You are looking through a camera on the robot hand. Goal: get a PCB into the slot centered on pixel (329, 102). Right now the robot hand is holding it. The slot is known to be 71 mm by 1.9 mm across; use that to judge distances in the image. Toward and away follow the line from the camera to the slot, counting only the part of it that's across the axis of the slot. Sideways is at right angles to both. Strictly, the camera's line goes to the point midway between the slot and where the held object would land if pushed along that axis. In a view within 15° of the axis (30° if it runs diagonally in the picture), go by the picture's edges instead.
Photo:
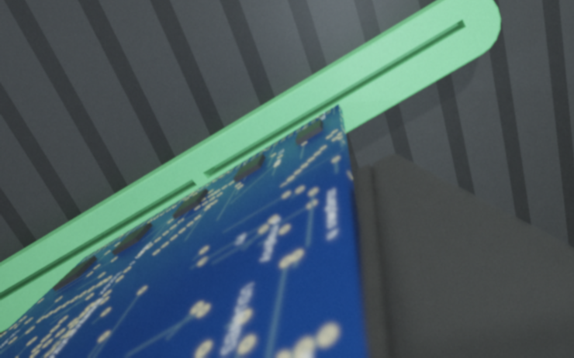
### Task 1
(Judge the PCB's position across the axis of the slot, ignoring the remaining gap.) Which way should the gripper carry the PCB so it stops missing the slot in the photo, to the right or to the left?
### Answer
It should carry it to the right.
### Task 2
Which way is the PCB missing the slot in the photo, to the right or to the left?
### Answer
It's missing it to the left.
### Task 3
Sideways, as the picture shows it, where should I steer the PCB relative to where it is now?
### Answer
Further right
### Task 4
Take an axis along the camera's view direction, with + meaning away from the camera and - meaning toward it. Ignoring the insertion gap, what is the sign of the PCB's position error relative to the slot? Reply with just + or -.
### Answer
+
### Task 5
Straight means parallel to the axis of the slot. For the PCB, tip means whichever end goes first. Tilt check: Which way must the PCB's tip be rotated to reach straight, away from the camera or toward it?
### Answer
The tip must be rotated 4° toward the camera.
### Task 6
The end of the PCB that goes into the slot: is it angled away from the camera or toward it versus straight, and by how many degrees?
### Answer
Away from the camera, 4°
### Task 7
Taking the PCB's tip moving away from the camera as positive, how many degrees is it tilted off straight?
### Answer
4°
